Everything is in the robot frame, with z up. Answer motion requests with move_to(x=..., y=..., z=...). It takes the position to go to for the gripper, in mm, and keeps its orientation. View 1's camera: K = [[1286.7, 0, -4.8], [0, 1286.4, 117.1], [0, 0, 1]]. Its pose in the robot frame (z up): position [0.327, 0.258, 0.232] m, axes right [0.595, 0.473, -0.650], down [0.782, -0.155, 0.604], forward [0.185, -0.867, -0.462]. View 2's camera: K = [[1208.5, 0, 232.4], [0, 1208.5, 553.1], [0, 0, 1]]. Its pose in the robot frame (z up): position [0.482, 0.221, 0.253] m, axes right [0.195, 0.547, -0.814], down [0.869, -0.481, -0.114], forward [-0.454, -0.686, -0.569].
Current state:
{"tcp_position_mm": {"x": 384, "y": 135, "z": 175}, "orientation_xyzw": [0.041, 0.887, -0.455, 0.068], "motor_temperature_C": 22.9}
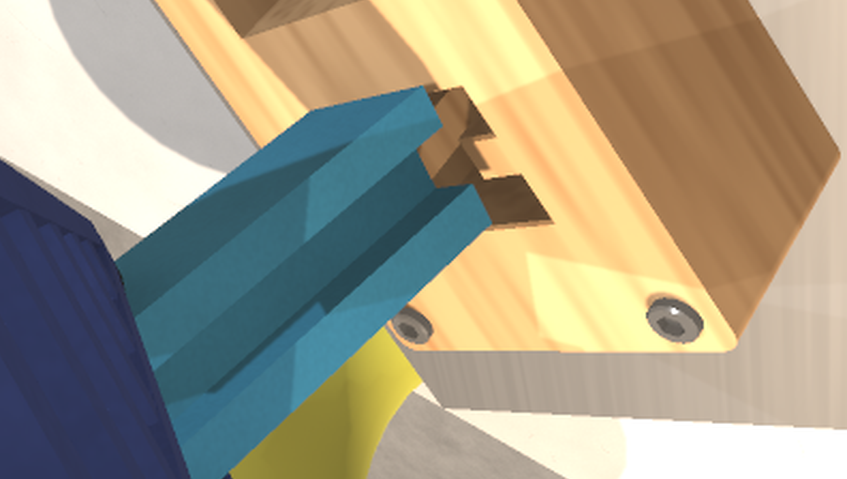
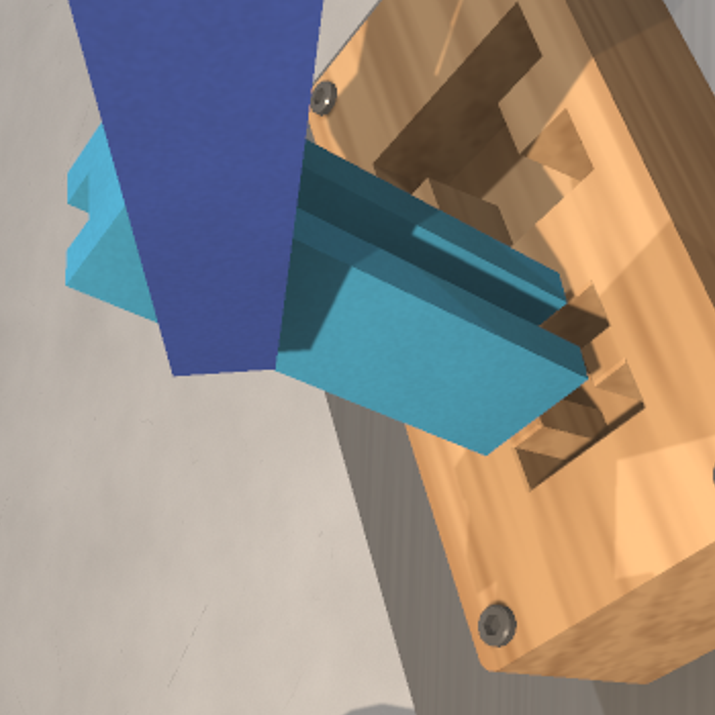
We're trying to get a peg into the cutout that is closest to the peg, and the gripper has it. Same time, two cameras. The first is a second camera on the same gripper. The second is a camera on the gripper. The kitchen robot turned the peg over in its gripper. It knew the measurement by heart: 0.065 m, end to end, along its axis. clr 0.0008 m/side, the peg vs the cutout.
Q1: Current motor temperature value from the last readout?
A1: 22.9 C
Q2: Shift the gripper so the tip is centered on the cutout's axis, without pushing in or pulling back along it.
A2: move_to(x=388, y=136, z=175)
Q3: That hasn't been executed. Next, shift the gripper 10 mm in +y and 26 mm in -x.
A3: move_to(x=358, y=145, z=175)
